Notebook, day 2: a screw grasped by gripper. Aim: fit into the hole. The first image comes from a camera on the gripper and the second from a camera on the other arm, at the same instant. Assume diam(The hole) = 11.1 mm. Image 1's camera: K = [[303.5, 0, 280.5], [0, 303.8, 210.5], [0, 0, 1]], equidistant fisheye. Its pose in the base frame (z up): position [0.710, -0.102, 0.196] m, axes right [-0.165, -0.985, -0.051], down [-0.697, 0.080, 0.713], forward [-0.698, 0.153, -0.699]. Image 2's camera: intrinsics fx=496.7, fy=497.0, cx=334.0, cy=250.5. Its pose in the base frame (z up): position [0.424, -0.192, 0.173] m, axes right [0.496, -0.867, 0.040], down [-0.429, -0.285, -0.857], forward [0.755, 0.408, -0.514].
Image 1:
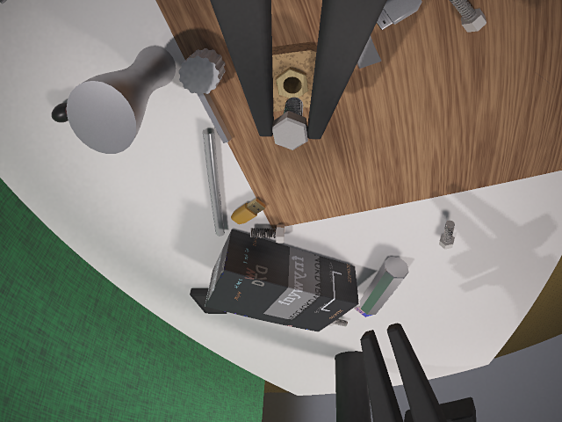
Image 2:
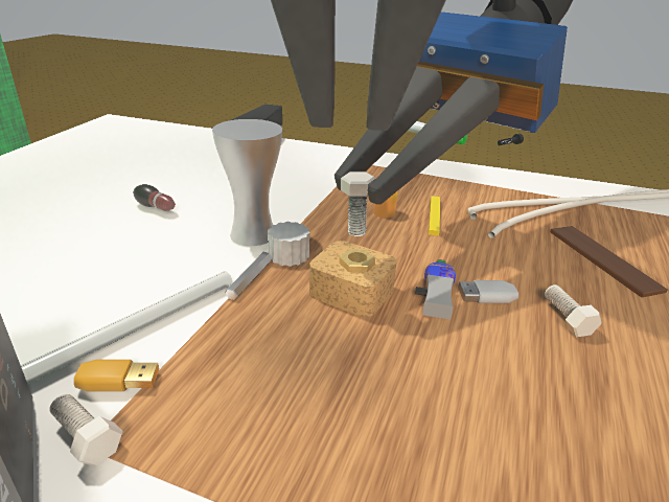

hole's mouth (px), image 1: (292, 85)
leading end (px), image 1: (294, 104)
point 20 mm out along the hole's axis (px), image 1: (291, 98)
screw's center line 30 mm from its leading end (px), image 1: (290, 132)
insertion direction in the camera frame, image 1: [0.05, -0.71, 0.70]
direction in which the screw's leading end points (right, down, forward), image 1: [0.10, -0.72, 0.69]
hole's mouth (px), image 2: (357, 257)
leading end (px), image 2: (357, 232)
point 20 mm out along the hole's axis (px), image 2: (359, 226)
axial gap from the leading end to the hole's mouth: 18.2 mm
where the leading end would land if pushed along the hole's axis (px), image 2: (355, 261)
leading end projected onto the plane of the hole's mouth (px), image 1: (294, 91)
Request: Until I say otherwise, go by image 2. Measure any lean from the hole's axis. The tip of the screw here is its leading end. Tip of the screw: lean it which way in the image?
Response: Left
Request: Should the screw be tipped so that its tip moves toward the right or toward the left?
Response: Its tip should move toward the left.
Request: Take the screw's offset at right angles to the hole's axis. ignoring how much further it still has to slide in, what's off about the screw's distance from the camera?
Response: it's too close
